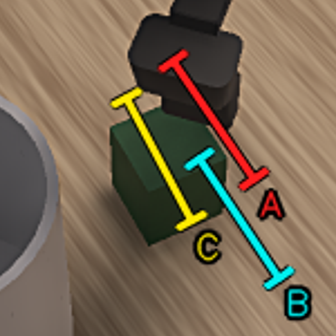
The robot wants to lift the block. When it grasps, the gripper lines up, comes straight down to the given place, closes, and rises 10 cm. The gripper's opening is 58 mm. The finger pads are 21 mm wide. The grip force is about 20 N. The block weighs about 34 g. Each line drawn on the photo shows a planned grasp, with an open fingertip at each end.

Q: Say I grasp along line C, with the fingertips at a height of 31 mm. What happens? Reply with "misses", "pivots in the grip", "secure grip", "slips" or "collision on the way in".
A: secure grip
